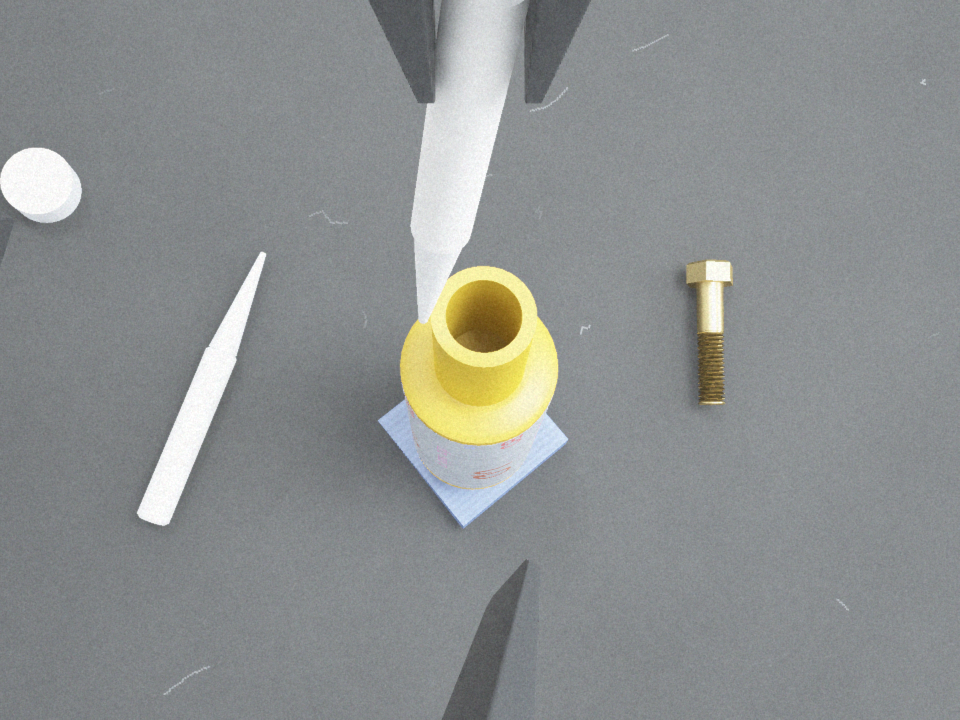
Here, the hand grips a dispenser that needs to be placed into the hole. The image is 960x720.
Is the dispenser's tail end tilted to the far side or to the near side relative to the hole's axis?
far side
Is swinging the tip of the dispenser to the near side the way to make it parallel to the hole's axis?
no
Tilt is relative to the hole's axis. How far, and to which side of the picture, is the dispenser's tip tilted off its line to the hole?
6° to the left
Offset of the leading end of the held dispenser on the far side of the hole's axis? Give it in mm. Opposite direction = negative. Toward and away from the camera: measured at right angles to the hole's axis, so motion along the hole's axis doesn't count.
-4.4
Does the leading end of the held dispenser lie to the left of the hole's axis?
yes
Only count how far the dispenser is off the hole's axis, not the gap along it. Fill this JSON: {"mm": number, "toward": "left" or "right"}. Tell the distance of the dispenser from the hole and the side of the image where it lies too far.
{"mm": 13.2, "toward": "left"}
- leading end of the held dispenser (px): (423, 319)
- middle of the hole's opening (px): (484, 316)
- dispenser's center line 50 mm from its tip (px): (448, 188)
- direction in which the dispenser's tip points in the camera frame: [-0.14, 0.39, 0.91]
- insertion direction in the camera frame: [-0.03, 0.28, 0.96]
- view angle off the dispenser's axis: 26 degrees
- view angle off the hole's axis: 19 degrees
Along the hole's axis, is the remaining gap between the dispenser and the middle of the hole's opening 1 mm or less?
no
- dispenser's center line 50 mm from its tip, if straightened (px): (413, 220)
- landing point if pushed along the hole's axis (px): (424, 334)
